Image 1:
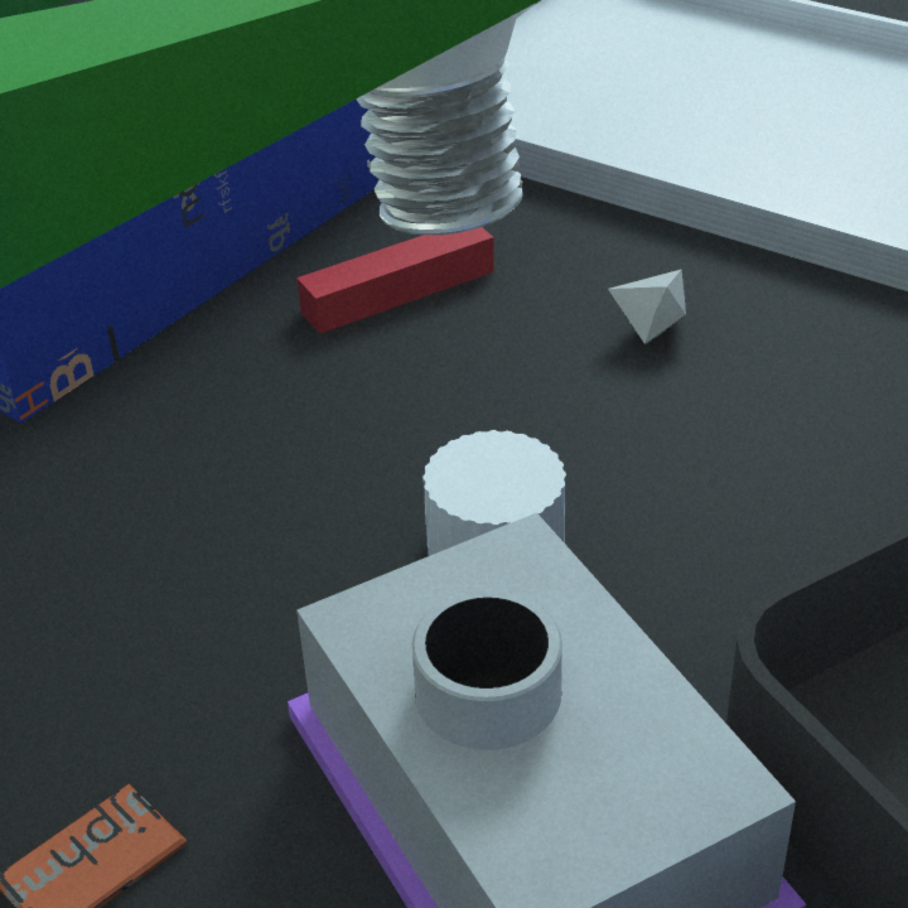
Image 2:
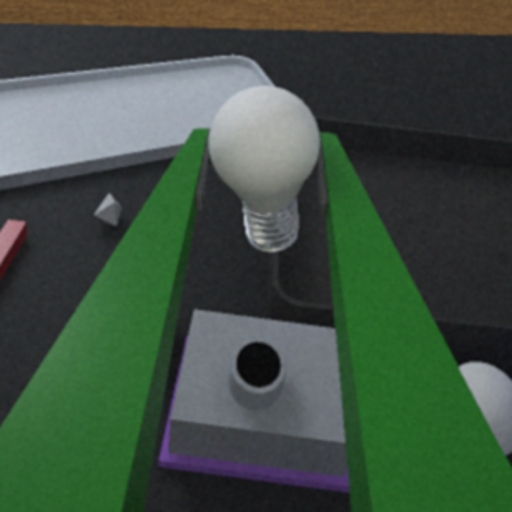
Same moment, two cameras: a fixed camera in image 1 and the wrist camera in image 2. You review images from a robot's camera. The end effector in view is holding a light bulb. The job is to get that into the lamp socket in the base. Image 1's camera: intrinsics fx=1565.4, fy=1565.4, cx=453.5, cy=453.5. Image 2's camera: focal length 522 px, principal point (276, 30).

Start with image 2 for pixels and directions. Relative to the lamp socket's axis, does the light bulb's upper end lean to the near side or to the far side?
Near side

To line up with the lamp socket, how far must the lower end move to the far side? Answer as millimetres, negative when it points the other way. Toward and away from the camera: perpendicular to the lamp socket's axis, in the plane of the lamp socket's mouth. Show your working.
Image 2: lower end at (272, 232), lamp socket at (258, 363)
Image 1: lower end at (451, 206), lamp socket at (486, 641)
Let g be the gap along the axis, d the offset away from image 2's camera, and s the offset to the right in image 2
s ≈ -3.0 mm
In image 2 it looks 35.6 mm out along the axis: 0.53 g + 0.85 d + 0.01 s = 35.6
In image 1 it looks -2.7 mm across the axis (right is positive): 0.91 d + 0.41 s = -2.7
Solving: g = 69.8 mm, d = -1.6 mm
Answer: 1.6

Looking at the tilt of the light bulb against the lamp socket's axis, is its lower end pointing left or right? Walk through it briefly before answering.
Lower end at (272, 232)
50 mm back along its center line: (260, 102)
If it were straight, that would be at (294, 102)
The difference has a component of 33.0 px left
At about 3.59 px/mm, that's 33.0 / 3.59 = 9.2 mm
Its upper end leans asin(9.2 / 50) = 11° that way, so its lower end points right
Answer: Right

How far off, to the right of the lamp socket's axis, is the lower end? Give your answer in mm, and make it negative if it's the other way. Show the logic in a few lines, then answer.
Lower end at (272, 232), lamp socket at (258, 363)
Gap along the axis ≈ 69.9 mm
Pushed straight in, it lands at (250, 366)
Its miss has a component of 8.0 px left
Scale that way ≈ 2.64 px/mm
Offset = 8.0 / 2.64 = 3.0 mm
Answer: -3.0

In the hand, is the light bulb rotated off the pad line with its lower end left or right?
Right

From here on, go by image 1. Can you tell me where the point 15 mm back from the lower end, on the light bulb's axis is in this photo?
(431, 78)

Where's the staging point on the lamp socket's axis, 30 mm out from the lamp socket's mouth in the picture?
(482, 482)

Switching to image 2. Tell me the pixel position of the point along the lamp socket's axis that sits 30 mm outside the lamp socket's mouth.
(267, 311)

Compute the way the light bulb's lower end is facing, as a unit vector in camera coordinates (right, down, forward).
[0.06, 0.89, 0.45]

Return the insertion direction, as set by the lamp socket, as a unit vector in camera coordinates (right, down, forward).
[-0.13, 0.89, 0.43]

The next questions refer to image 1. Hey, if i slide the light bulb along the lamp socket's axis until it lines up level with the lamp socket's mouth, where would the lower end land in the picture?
(467, 631)
